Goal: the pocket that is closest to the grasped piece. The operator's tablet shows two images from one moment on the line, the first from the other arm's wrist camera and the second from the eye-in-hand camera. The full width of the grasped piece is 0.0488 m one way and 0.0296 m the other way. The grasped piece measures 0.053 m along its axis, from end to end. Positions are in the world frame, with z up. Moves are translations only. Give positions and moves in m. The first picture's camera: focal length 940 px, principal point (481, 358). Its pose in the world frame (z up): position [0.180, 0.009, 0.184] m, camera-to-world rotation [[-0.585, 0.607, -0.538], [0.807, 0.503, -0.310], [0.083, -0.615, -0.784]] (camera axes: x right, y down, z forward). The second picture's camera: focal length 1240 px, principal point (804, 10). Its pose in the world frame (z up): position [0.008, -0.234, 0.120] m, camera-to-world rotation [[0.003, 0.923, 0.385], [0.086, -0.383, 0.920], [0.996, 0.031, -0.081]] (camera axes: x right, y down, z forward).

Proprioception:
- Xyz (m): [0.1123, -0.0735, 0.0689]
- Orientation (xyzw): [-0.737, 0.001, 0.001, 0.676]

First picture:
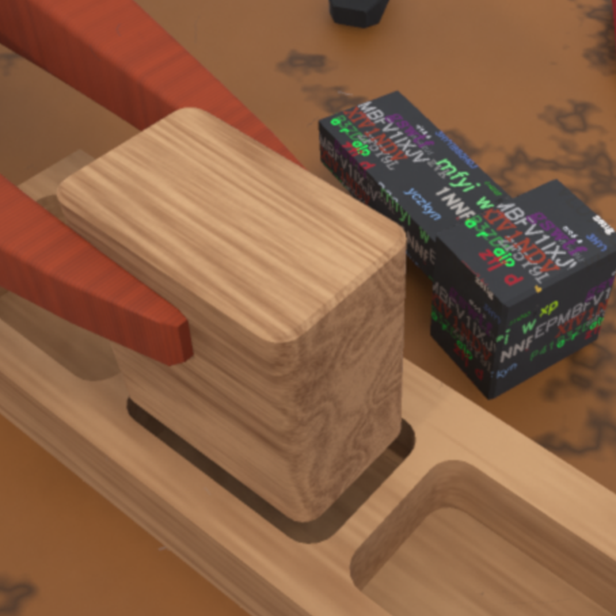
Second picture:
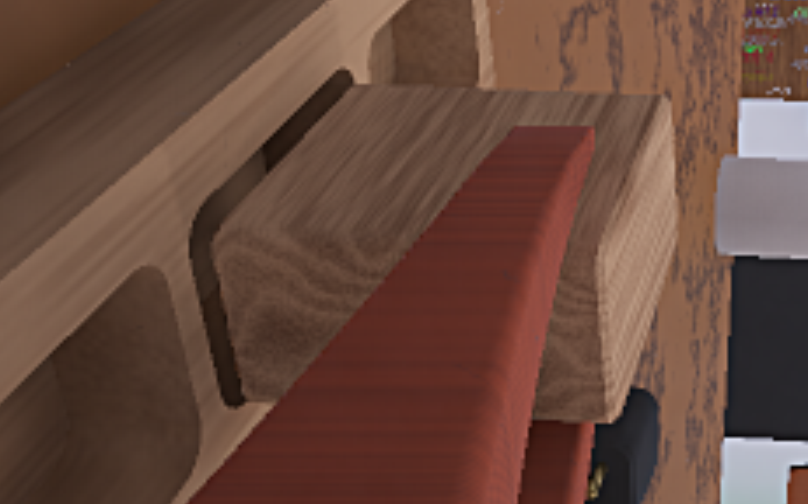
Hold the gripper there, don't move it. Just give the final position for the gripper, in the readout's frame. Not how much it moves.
[0.1123, -0.0735, 0.0689]

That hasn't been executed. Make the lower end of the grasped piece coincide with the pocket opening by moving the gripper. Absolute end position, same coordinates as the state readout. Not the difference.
[0.1123, -0.0721, 0.0667]
